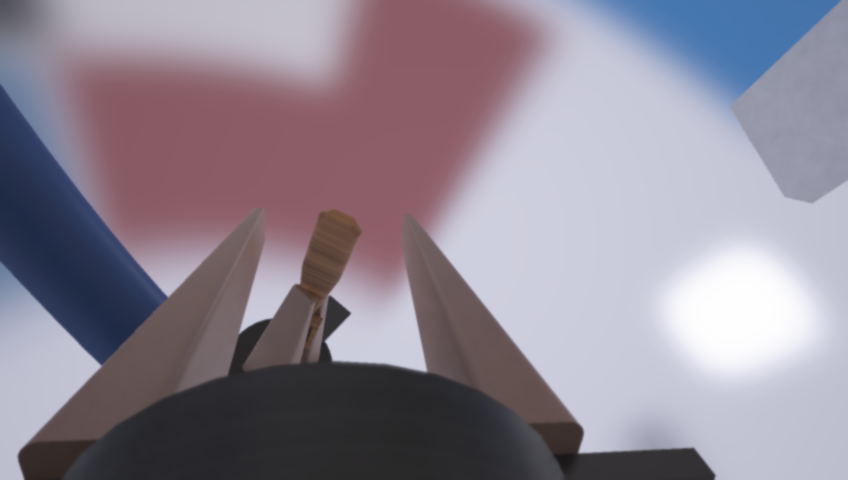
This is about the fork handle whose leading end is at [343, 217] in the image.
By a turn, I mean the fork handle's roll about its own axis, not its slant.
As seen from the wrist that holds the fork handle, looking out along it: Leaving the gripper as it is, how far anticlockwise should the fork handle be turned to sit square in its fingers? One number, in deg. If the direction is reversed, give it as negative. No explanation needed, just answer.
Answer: 18
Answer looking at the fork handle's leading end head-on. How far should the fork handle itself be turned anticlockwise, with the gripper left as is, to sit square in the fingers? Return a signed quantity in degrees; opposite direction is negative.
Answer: -18
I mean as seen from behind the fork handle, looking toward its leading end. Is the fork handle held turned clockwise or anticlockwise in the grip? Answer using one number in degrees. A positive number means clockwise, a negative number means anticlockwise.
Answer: 18
